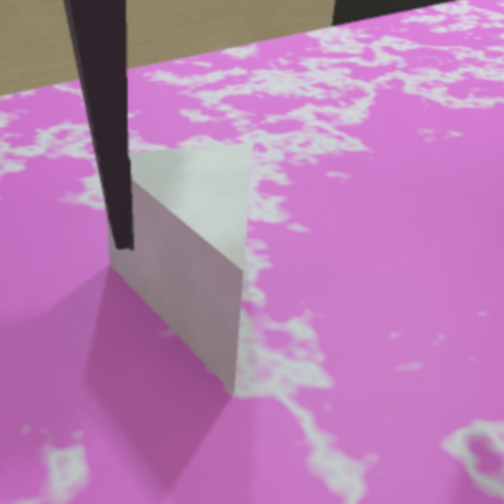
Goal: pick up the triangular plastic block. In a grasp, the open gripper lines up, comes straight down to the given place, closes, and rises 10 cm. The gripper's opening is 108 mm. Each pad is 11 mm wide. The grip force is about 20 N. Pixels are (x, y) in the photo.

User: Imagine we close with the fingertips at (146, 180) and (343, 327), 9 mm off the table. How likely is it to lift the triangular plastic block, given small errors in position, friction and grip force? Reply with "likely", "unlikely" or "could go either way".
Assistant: could go either way
